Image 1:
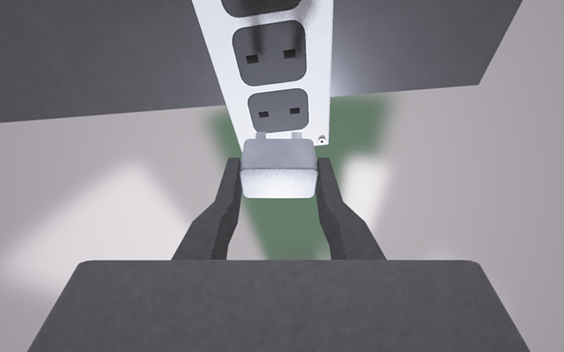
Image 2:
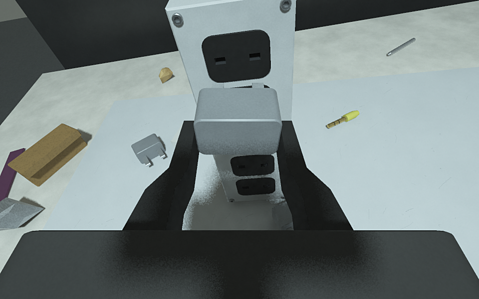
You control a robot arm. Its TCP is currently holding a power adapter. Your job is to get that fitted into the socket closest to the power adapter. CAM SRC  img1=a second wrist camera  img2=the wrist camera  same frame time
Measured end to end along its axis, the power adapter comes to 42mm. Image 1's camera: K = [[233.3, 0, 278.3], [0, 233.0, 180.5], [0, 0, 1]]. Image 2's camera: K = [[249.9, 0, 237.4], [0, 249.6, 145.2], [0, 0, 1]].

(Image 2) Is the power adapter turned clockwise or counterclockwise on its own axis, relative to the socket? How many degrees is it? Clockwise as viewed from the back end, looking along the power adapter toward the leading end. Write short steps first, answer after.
Across its leading end, its midline runs from (212, 85) to (263, 85)
Matched to the socket, that would run from (213, 87) to (263, 82)
So it's rolled about 8° clockwise
Answer: 8° clockwise
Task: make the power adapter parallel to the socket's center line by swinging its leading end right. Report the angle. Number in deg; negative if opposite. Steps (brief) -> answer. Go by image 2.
Leading end at (237, 85)
30 mm back along its center line: (237, 121)
If it were straight, that would be at (237, 121)
The difference has a component of 0.0 px right
At about 2.08 px/mm, that's 0.0 / 2.08 = 0.0 mm
Its back end leans asin(0.0 / 30) = 0° that way
Answer: 0
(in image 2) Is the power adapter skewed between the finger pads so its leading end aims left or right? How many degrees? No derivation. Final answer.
0°
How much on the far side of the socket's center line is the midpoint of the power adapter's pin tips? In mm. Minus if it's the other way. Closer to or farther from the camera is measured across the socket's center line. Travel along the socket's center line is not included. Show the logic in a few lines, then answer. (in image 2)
Image 2: leading end at (237, 85), socket at (237, 58)
Image 1: leading end at (278, 134), socket at (279, 112)
Let g be the gap along the axis, d the offset away from image 2's camera, and s the offset to the right in image 2
s ≈ 0.3 mm
In image 2 it looks 13.9 mm out along the axis: 0.49 g + 0.87 d = 13.9
In image 1 it looks 12.8 mm out along the axis: 0.53 g - 0.85 d = 12.8
Solving: g = 26.2 mm, d = 1.2 mm
Answer: 1.2
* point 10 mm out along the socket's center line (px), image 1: (279, 120)
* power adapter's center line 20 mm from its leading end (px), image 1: (278, 155)
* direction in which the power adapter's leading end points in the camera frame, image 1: [0.00, -0.75, 0.66]
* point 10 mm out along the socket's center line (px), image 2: (237, 67)
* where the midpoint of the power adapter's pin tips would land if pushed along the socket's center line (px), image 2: (237, 60)
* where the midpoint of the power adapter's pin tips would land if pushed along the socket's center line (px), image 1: (278, 111)
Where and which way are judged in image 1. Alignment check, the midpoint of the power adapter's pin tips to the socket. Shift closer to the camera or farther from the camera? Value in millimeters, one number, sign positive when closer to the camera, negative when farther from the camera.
-1.3
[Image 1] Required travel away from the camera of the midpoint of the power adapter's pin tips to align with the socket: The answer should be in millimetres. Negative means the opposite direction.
1.3
